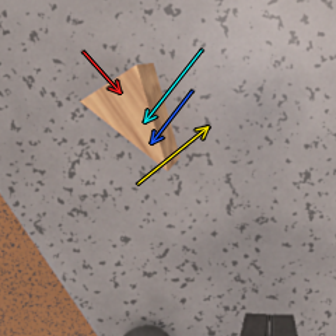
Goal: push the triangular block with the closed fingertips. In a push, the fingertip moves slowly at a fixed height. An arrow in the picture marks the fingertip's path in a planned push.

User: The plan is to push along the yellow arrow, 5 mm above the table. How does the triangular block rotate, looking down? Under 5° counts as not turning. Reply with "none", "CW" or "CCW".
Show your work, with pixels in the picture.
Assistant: The push goes from (138, 183) to (208, 127).
In the picture, it goes mostly right.
The center of mass is at (138, 109). Projected to the push's height, it's at (144, 106).
The push's line passes below the center of mass.
Pushing right, below the center of mass, turns it counterclockwise.
Answer: CCW
